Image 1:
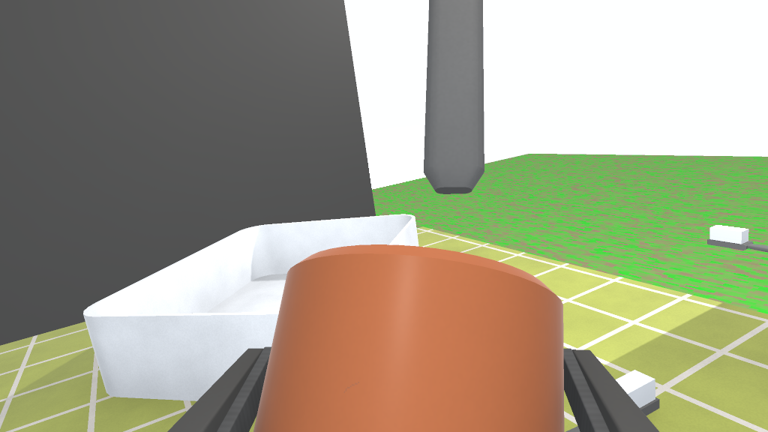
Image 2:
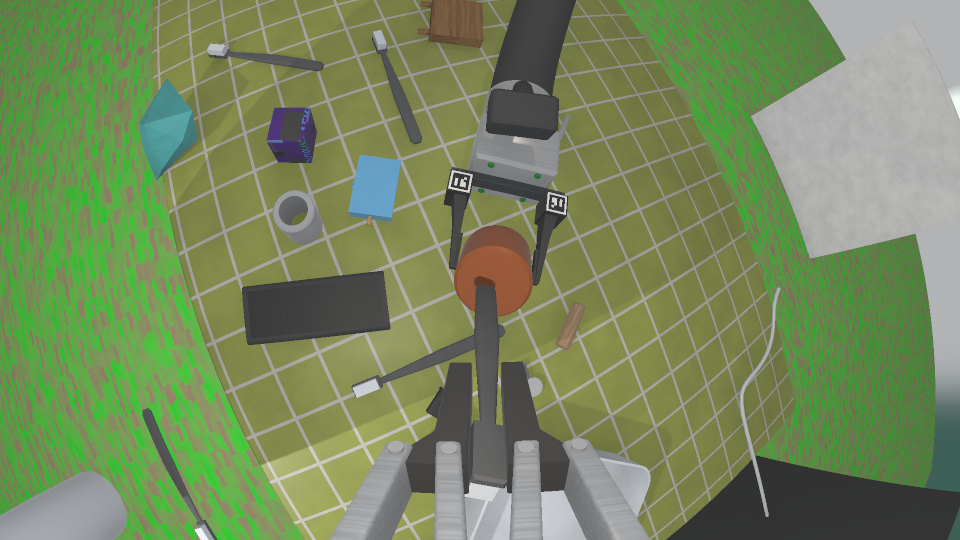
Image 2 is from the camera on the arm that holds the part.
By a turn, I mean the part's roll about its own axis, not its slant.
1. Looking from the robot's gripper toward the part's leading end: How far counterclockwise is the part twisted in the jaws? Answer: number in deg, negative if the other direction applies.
-17.7

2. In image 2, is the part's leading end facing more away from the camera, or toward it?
away

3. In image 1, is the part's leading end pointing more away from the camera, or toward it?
toward

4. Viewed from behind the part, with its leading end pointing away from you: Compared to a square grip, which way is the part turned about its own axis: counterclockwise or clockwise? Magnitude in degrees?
clockwise, 17.7 degrees

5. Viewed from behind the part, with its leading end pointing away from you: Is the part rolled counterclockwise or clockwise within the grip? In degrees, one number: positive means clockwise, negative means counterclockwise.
17.7
